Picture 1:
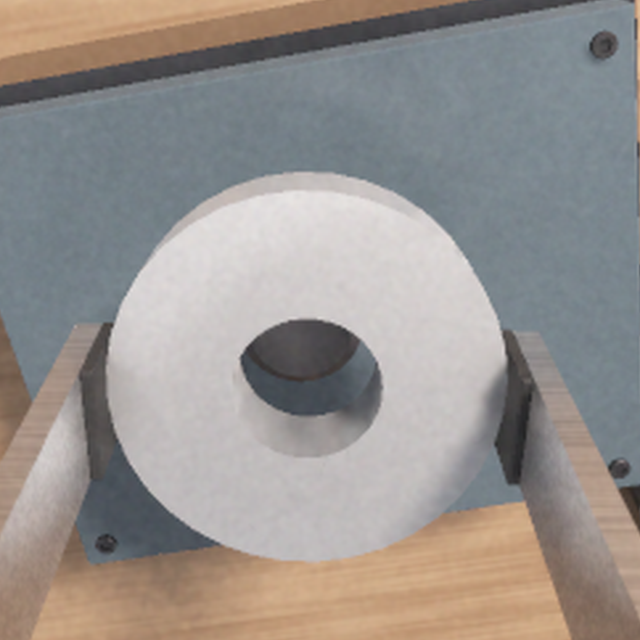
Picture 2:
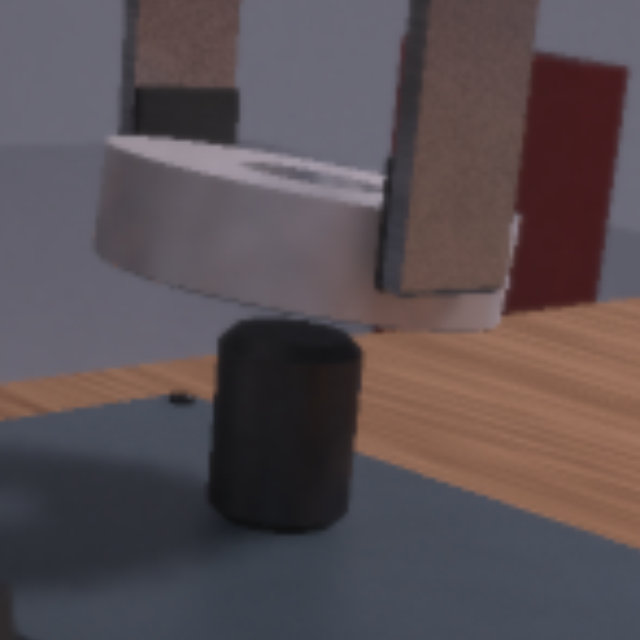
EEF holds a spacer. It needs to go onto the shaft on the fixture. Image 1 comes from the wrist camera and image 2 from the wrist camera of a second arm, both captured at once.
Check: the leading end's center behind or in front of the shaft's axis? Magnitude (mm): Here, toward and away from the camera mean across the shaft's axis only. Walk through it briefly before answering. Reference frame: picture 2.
Picture 2: leading end at (298, 284), shaft at (292, 331)
Picture 1: leading end at (308, 354), shaft at (300, 331)
Let g be the gap along the axis, d the offset away from picture 2's camera, and s the offset to the right in picture 2
s ≈ 0.2 mm
In picture 2 it looks 6.3 mm out along the axis: 0.98 g + 0.21 d = 6.3
In picture 1 it looks 1.3 mm across the axis (right is positive): -0.82 d + 0.58 s = 1.3
Solving: g = 6.7 mm, d = -1.4 mm
Final answer: 1.4 mm in front
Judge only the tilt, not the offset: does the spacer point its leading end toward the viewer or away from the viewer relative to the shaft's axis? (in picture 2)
toward
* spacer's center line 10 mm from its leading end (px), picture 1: (307, 378)
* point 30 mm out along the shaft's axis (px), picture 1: (297, 427)
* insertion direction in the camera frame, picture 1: [-0.01, -0.45, 0.89]
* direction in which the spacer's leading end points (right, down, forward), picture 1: [-0.01, -0.36, 0.93]
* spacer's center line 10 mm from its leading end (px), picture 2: (310, 210)
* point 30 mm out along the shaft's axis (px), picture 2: (311, 108)
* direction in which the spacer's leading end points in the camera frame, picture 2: [-0.19, 0.94, 0.30]
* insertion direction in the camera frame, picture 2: [-0.11, 0.92, 0.36]
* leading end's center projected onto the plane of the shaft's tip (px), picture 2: (294, 334)
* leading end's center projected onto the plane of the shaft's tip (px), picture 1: (308, 335)
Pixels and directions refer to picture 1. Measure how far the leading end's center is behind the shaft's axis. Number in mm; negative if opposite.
0.6
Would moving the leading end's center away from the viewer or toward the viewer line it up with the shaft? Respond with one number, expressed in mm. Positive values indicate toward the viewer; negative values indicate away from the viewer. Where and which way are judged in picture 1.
0.6
